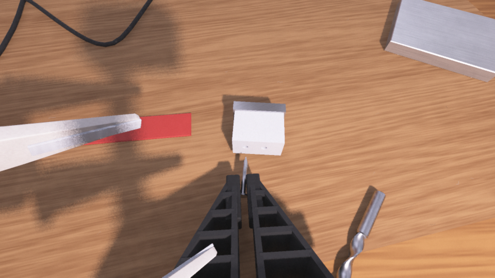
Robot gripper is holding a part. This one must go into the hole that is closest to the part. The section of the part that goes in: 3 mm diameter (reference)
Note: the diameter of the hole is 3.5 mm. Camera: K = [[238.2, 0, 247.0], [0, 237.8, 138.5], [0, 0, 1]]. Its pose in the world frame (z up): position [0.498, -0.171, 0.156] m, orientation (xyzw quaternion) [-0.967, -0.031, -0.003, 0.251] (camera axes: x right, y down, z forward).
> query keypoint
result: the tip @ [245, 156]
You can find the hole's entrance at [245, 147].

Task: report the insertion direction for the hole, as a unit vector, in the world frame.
[-0.01, 1.00, 0.00]
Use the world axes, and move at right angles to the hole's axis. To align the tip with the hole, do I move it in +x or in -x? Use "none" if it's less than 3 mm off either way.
none
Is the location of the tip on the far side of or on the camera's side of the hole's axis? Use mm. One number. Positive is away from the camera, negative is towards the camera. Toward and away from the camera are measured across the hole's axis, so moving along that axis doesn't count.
2
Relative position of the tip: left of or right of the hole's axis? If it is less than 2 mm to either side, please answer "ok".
ok
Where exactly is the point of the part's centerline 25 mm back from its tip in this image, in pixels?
[242, 193]
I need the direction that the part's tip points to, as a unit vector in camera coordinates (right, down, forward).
[0.07, -0.85, 0.52]
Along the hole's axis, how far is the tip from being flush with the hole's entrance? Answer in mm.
7 mm
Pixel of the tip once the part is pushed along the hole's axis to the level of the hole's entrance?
[246, 148]
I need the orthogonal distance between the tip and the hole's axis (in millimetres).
2 mm
